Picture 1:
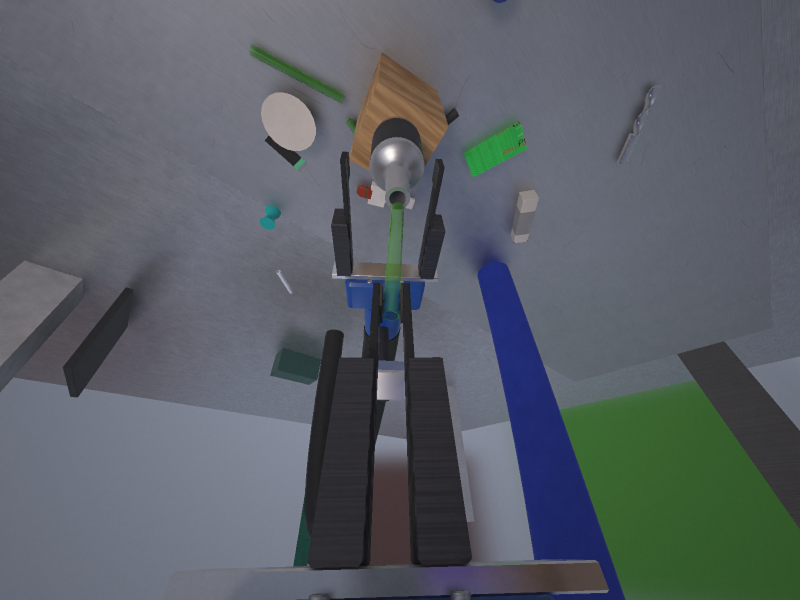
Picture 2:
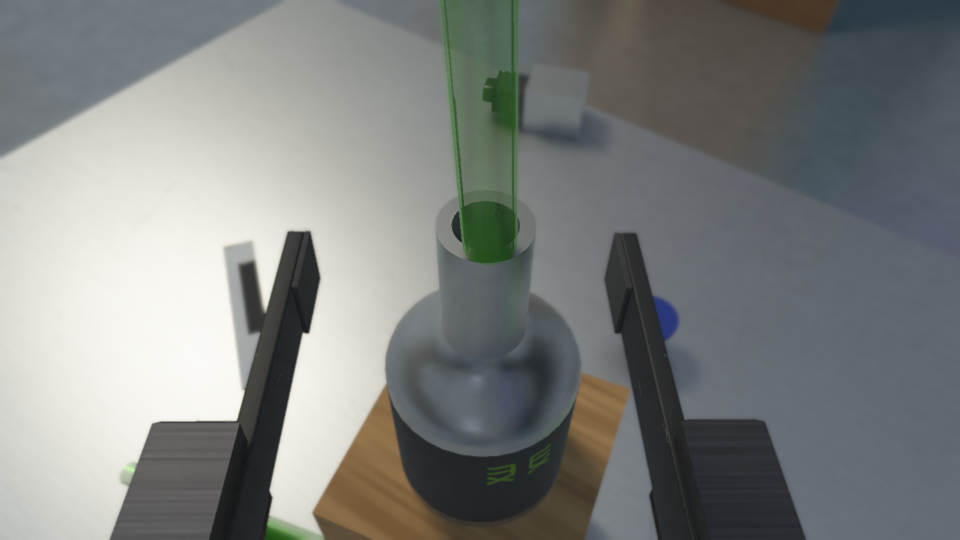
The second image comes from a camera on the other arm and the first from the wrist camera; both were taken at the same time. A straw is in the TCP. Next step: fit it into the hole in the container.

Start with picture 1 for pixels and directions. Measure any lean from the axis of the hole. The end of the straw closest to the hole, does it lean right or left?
It leans right.
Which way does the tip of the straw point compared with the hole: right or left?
Right
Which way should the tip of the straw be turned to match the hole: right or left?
Left
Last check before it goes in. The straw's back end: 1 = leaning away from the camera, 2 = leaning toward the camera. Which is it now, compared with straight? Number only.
1
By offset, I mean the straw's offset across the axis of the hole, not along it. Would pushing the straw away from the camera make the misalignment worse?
Yes
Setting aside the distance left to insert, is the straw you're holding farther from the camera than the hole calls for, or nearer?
Farther
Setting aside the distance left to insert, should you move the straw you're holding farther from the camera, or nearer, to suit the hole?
Nearer
